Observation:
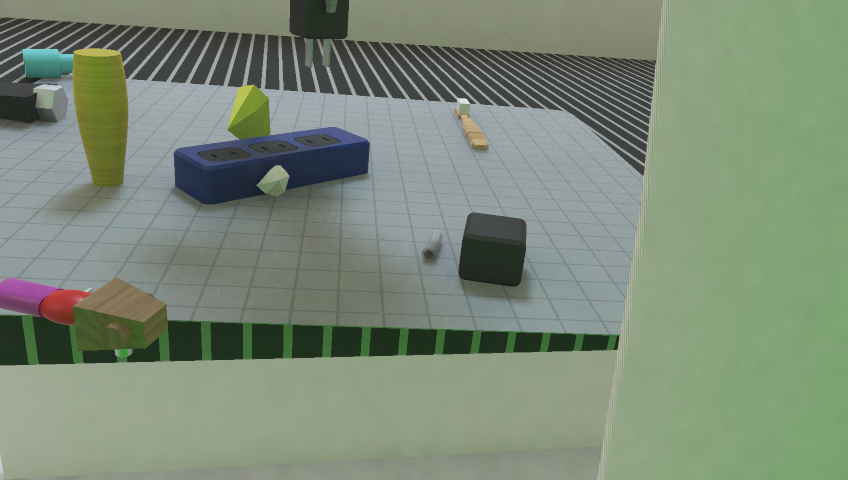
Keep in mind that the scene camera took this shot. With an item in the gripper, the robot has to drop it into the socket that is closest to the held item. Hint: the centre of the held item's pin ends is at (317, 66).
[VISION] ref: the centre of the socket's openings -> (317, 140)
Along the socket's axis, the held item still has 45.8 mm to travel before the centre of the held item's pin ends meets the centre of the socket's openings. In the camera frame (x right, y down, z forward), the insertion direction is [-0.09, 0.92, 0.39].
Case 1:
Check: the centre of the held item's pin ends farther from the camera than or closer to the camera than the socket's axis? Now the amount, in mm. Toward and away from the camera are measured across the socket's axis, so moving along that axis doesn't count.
Hard to tell from this view: somewhere between 0.0 mm and 10.0 mm farther. I'd look again from closer, or from another side.

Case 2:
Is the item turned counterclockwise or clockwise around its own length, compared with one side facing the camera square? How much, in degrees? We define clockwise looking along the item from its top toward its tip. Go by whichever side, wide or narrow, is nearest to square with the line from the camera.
Counterclockwise, 31 deg
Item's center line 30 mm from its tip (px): (319, 17)
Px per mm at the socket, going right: 1.6
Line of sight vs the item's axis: 81 deg
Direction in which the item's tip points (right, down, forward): [-0.09, 0.92, 0.37]
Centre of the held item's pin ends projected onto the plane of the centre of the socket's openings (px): (315, 136)
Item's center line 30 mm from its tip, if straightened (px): (319, 17)
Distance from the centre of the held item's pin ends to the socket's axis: 8.6 mm
